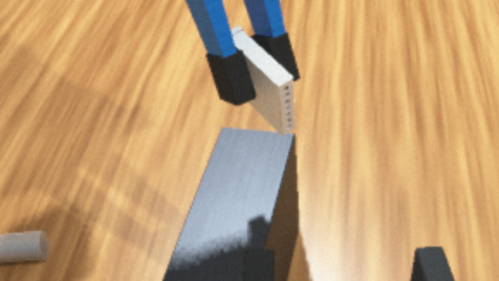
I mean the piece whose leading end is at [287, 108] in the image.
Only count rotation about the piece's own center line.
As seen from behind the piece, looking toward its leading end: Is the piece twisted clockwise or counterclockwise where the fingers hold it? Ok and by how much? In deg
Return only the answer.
Clockwise, 5°
